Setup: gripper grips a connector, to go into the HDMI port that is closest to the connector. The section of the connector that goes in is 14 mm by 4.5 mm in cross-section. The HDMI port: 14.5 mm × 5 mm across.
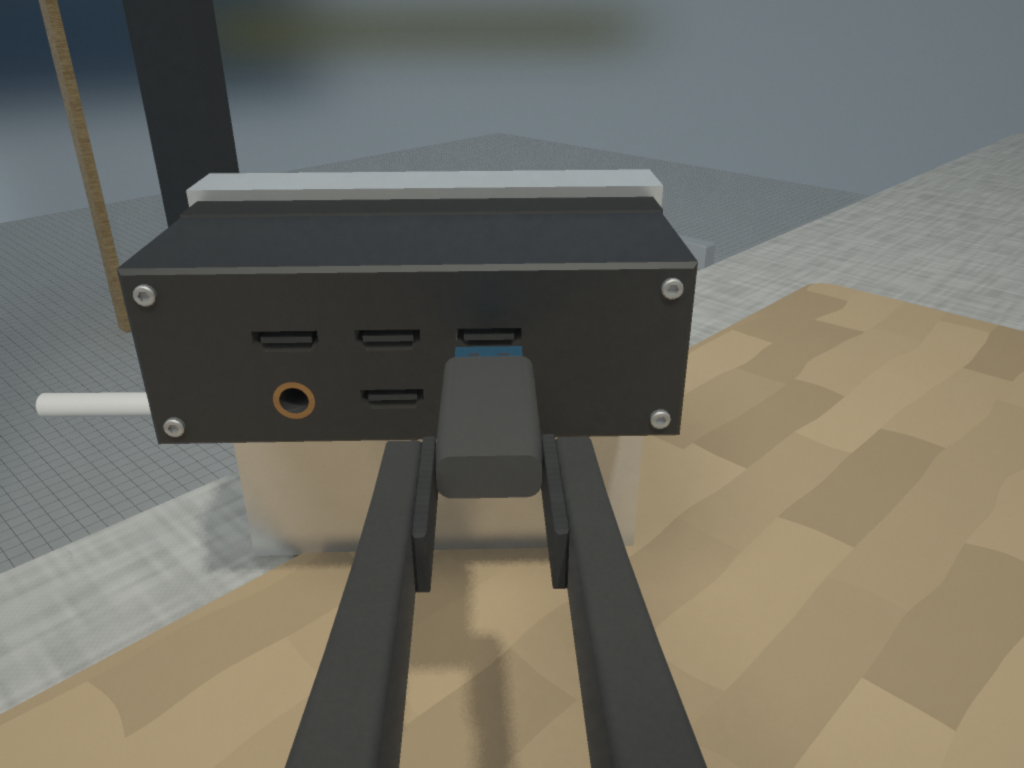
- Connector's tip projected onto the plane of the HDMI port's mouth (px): (488, 338)
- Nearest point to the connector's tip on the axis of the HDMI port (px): (489, 355)
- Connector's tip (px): (488, 355)
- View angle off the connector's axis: 25°
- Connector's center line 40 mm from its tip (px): (489, 455)
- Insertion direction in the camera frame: [-0.03, -0.45, 0.89]
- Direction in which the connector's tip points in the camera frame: [-0.03, -0.45, 0.89]
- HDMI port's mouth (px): (489, 338)
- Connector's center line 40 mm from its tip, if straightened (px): (489, 455)
